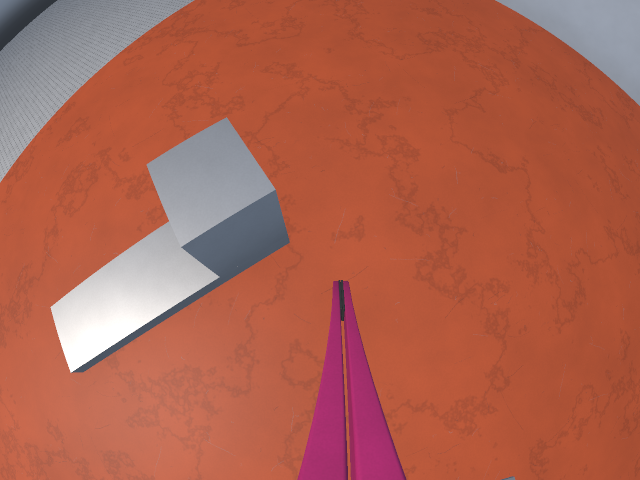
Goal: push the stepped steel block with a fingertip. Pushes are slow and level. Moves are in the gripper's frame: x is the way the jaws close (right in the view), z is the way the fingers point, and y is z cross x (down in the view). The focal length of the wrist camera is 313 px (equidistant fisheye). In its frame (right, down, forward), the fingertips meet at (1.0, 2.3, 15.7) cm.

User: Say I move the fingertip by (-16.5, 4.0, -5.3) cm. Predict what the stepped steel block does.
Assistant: It slides along with almost no turn.
